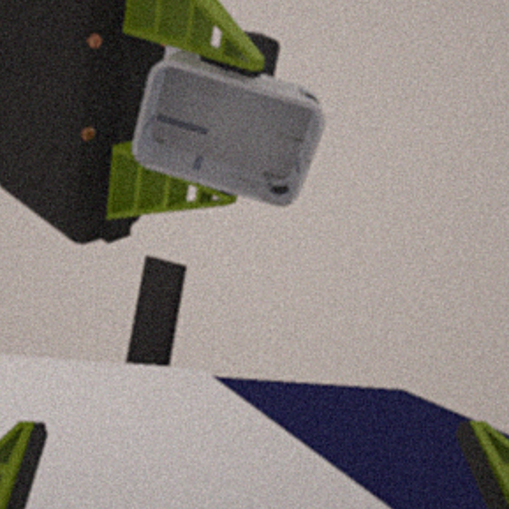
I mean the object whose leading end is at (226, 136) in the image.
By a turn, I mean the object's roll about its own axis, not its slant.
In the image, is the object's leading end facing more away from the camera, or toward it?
Toward
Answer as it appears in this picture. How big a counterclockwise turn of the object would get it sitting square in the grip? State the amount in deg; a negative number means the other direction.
6
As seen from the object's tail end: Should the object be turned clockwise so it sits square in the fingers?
Yes
